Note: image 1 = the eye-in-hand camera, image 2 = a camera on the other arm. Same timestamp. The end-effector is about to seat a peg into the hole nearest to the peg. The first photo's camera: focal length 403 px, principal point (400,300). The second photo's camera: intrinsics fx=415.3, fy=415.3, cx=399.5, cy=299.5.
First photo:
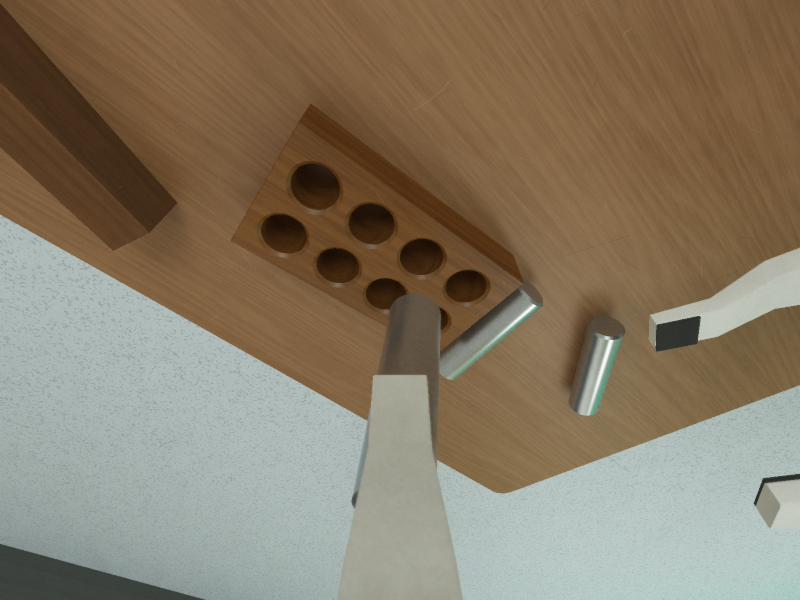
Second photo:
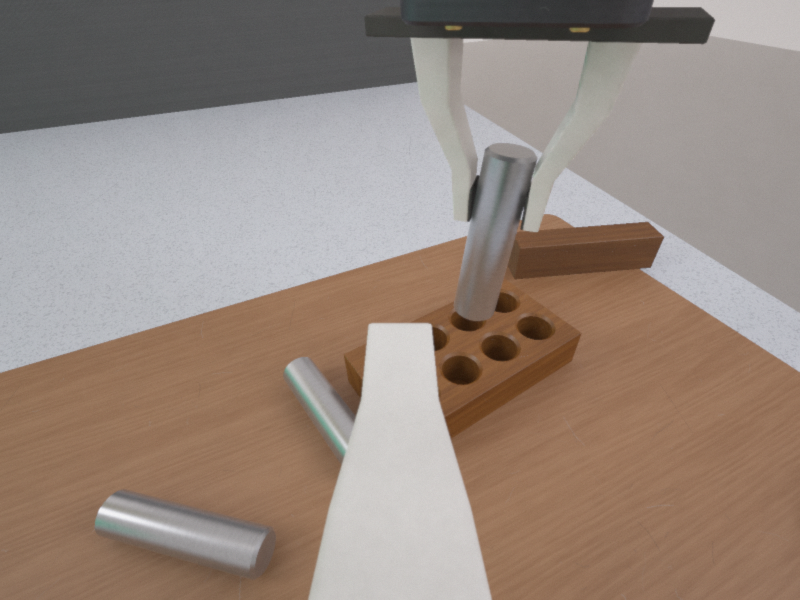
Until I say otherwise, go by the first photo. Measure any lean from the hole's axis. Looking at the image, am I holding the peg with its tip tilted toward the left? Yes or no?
No
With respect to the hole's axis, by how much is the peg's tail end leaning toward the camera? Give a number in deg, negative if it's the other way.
5.3
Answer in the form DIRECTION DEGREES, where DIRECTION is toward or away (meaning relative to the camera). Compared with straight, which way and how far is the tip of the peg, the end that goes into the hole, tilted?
away 5.3
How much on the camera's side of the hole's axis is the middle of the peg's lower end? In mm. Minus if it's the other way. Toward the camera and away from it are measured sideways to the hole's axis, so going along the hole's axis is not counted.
3.1
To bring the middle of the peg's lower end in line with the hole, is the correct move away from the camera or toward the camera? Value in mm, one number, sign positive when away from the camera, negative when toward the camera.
3.1
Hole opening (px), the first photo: (421,259)
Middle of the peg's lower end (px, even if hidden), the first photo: (415,312)
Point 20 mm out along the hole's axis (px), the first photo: (422,285)
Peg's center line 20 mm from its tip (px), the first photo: (411,346)
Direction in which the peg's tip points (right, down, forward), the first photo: [0.10, -0.57, 0.81]
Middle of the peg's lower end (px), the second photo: (473,309)
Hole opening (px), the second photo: (460,367)
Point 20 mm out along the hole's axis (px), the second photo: (463,343)
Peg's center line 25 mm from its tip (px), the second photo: (483,267)
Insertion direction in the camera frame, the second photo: [0.03, 0.76, 0.65]
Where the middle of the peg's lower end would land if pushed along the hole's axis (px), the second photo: (467,364)
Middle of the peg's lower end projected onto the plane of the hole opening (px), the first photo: (414,254)
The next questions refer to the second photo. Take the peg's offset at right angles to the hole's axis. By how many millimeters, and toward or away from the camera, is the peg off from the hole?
3.2 mm away from the camera.
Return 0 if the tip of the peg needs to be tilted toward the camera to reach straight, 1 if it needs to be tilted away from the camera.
1
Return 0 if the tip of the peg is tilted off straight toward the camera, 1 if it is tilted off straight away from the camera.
0
